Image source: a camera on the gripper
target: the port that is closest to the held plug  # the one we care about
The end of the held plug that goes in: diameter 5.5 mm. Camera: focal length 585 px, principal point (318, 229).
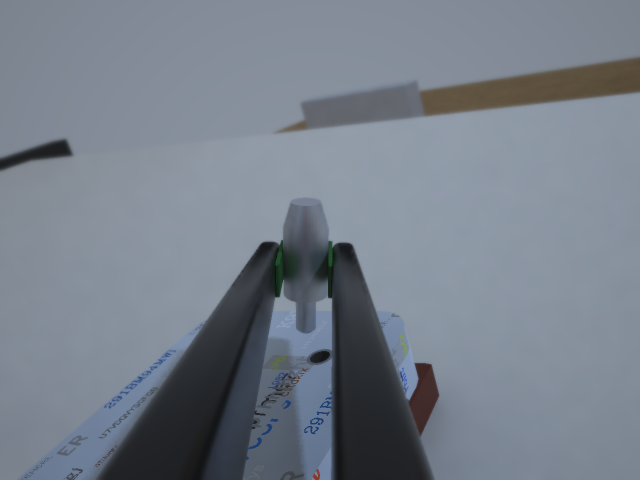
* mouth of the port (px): (320, 356)
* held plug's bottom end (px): (305, 330)
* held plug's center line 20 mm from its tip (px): (305, 262)
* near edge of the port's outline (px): (321, 362)
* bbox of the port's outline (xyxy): [310, 351, 330, 363]
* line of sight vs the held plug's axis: 62°
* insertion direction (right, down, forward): [0.27, 0.91, 0.31]
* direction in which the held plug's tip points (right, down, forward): [-0.01, 0.95, 0.31]
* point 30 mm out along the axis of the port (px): (289, 262)
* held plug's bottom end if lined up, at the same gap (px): (310, 325)

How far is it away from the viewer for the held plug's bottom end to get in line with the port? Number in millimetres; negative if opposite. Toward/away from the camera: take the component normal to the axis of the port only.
+2

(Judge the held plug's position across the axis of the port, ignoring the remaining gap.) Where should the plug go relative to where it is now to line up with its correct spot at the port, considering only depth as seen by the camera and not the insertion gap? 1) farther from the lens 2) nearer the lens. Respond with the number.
1

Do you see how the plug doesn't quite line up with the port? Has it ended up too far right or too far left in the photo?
It's ended up too far left.

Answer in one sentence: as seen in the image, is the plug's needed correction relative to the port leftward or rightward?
Its needed correction is rightward.

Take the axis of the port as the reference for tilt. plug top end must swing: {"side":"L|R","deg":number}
{"side":"L","deg":16}

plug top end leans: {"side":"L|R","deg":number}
{"side":"R","deg":16}
